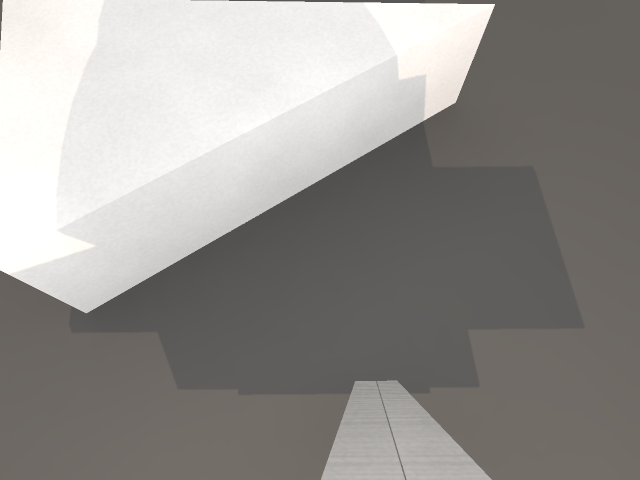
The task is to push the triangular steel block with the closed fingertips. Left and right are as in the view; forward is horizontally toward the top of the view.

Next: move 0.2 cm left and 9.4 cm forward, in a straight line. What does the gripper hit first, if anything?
The triangular steel block

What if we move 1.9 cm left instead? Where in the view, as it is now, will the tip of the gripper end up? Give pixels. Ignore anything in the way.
(278, 395)
